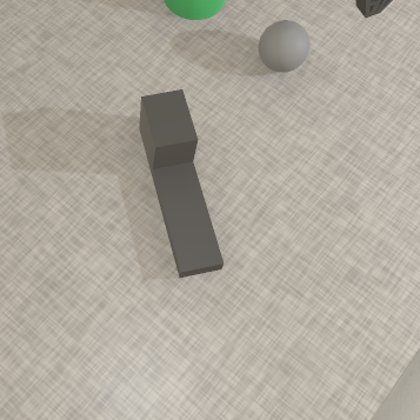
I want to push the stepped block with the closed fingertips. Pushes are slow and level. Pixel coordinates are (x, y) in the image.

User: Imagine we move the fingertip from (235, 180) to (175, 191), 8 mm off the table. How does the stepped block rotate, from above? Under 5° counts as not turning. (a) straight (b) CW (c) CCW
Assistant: b
